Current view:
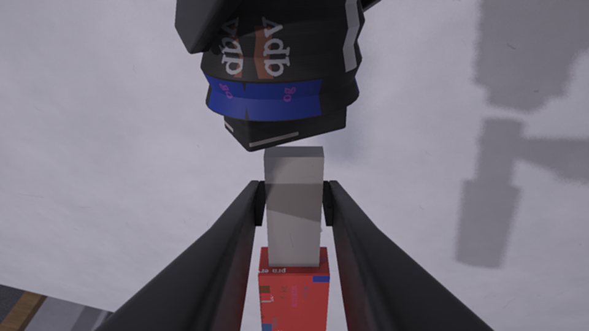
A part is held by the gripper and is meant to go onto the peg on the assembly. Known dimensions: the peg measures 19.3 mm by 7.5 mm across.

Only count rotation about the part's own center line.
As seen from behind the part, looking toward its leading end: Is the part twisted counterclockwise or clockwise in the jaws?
Clockwise
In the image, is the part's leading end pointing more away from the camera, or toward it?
Away
